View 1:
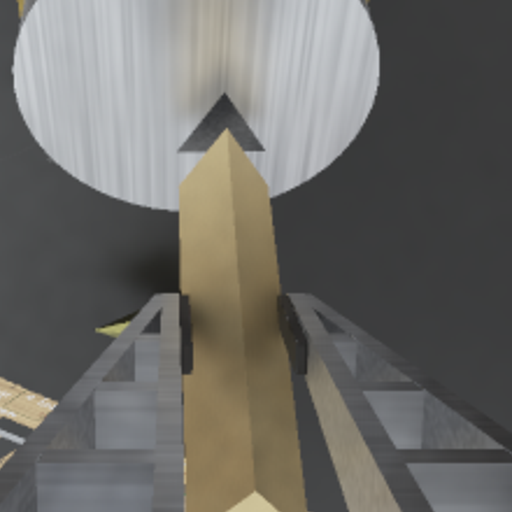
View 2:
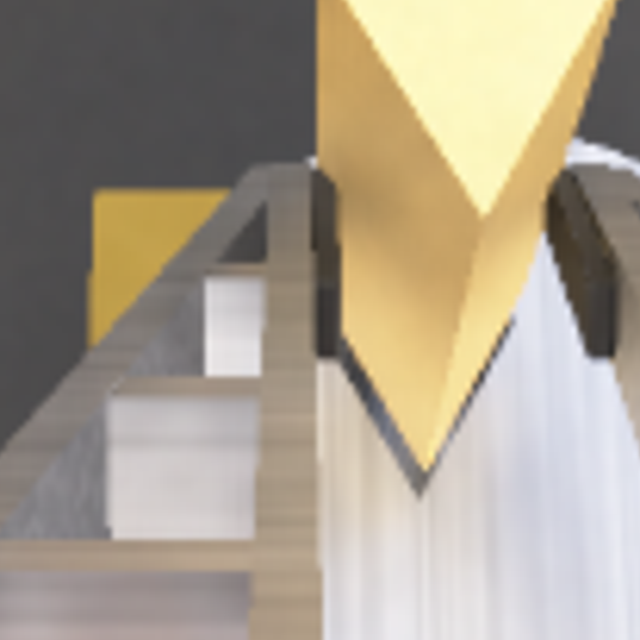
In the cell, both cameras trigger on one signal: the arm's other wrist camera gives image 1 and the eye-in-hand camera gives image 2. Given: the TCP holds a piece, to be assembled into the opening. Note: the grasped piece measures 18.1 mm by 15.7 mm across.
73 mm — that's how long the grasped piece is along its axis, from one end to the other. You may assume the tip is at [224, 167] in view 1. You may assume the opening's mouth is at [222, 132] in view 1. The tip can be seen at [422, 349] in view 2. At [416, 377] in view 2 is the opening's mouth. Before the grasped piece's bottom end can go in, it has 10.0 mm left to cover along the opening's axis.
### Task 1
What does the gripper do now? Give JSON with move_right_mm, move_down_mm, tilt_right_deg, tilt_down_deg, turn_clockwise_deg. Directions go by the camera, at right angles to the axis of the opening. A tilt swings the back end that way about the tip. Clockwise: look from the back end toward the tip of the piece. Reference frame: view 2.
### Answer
{"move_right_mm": 0.0, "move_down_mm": 0.1, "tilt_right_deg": 1, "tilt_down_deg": 0, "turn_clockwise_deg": 0}
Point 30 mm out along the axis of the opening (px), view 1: [229, 243]
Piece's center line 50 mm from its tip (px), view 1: [240, 386]
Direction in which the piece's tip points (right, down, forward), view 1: [-0.01, -0.72, 0.70]
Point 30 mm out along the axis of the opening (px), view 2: [435, 288]
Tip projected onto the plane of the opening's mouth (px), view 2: [416, 375]
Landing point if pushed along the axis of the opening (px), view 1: [222, 133]
